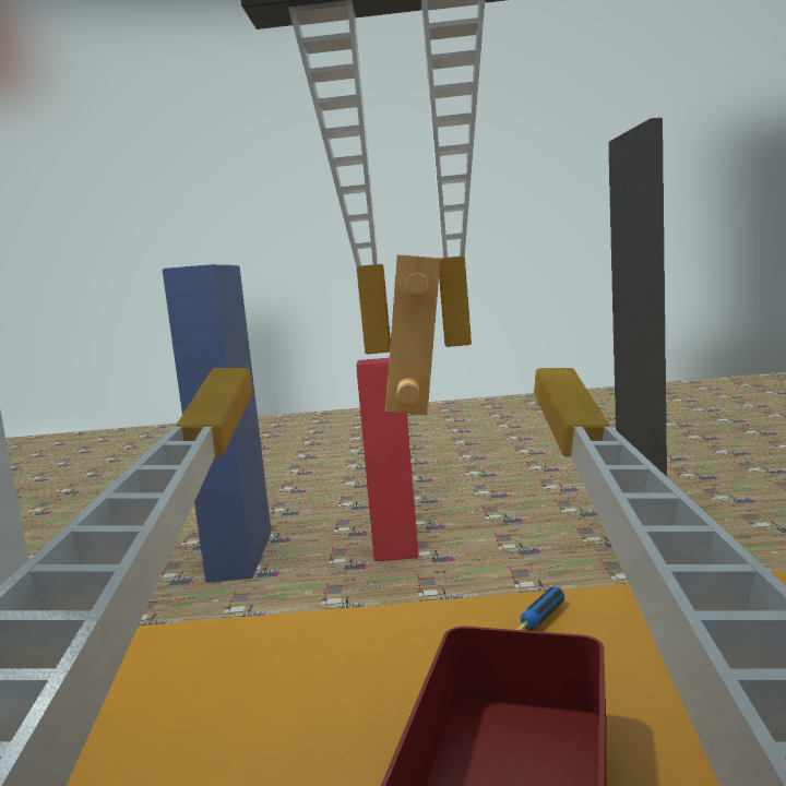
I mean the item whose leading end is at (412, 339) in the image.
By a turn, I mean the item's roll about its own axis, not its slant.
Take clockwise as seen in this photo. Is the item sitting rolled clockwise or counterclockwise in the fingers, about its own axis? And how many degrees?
10° clockwise
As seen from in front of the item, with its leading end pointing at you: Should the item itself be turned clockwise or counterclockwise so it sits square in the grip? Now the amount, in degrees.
10° counterclockwise
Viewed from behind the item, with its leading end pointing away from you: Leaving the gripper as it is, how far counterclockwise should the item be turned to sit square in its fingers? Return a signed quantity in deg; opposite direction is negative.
-10
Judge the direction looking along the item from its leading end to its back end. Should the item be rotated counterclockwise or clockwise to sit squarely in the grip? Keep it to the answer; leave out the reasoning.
counterclockwise
